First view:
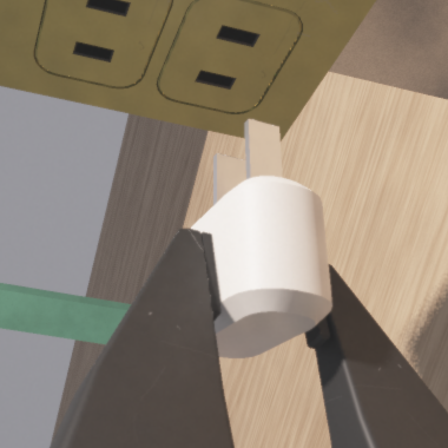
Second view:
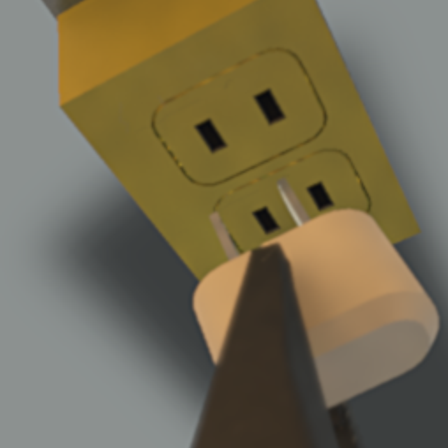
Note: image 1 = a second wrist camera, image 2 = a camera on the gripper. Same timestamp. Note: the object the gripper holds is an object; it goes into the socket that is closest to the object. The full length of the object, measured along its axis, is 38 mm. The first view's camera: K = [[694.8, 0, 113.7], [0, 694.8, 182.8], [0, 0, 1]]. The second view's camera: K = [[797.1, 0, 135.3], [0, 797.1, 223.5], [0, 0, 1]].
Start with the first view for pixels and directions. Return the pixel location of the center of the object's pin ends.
[244, 140]

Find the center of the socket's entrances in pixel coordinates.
[226, 58]

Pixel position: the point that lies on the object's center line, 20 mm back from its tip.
[248, 236]

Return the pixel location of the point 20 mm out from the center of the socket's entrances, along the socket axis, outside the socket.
[232, 126]

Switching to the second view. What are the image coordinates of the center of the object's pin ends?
[251, 207]

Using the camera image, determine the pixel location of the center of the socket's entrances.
[240, 121]

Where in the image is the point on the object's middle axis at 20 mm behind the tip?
[293, 285]

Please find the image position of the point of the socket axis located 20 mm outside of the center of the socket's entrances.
[259, 189]

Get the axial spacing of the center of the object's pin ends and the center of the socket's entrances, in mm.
25.0

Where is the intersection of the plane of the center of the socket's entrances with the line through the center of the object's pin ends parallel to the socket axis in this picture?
[228, 121]

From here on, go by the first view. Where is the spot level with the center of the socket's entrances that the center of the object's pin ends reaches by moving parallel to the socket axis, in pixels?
[235, 53]

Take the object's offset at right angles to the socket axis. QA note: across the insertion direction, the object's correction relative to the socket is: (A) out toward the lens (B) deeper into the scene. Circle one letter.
B

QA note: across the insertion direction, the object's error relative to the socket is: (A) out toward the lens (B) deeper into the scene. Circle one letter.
A

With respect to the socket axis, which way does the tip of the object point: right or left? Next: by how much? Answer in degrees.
3.1 degrees right

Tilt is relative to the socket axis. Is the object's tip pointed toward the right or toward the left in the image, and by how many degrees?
Toward the right, 3.1°

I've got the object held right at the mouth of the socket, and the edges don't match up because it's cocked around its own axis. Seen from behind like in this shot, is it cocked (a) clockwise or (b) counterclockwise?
a

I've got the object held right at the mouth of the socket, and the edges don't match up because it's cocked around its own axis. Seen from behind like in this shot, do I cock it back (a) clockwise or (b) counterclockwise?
b

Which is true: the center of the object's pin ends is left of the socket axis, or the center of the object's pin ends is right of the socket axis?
Right

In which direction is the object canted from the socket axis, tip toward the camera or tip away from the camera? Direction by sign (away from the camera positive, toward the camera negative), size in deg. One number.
-8.4

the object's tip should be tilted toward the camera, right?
no

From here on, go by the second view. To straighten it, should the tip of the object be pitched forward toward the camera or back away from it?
The tip should be pitched forward toward the camera.

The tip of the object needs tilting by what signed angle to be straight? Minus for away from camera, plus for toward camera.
+2.9°
